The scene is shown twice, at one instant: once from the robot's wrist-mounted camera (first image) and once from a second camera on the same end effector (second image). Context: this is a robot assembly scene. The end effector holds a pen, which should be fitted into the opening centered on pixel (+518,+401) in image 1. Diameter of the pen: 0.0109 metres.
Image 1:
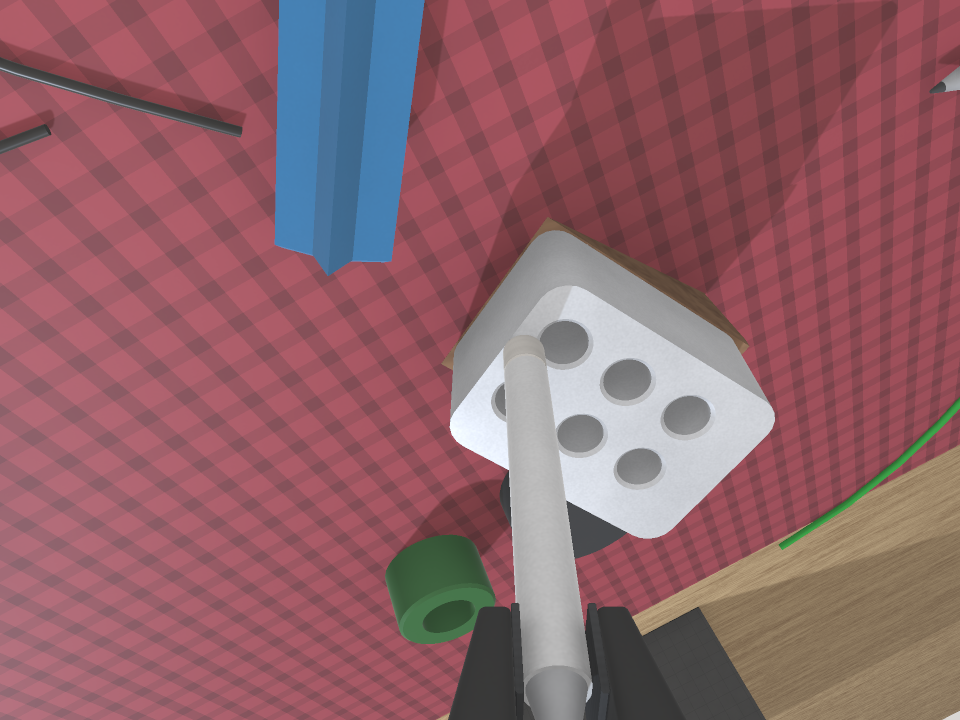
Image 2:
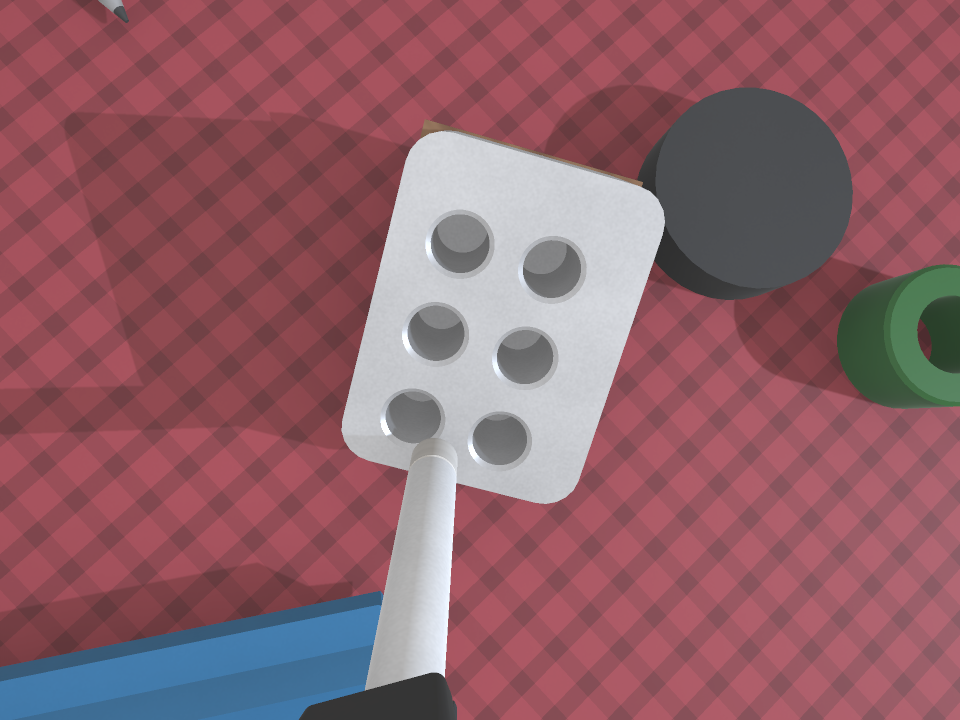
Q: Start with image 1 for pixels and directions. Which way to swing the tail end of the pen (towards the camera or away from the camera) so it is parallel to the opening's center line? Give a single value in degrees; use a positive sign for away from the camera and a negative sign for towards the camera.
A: 0

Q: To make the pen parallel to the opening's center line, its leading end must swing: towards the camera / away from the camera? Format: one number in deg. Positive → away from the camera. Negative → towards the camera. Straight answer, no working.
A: 0

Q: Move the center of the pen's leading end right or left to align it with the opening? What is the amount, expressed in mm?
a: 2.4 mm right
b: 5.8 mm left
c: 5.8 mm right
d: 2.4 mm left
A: d

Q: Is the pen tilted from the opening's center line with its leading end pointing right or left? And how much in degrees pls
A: 0°

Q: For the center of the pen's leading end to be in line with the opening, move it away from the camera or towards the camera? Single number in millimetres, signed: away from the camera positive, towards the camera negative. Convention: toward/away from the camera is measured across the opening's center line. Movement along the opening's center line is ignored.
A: 15.7

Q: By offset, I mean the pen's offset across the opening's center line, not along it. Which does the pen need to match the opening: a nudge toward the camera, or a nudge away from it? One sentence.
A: It needs a nudge away from the camera.
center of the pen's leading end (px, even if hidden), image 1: (523, 351)
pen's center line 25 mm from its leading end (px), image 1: (528, 403)
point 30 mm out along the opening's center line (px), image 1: (524, 469)
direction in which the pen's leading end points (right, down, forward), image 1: [0.00, -0.50, 0.87]
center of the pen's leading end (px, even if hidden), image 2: (434, 457)
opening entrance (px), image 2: (499, 441)
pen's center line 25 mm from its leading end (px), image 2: (428, 506)
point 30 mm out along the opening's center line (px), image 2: (503, 499)
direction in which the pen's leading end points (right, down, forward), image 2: [0.00, -0.28, 0.96]
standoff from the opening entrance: 0.1 mm
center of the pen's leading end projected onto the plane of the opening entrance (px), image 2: (434, 457)
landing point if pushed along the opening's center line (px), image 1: (523, 350)
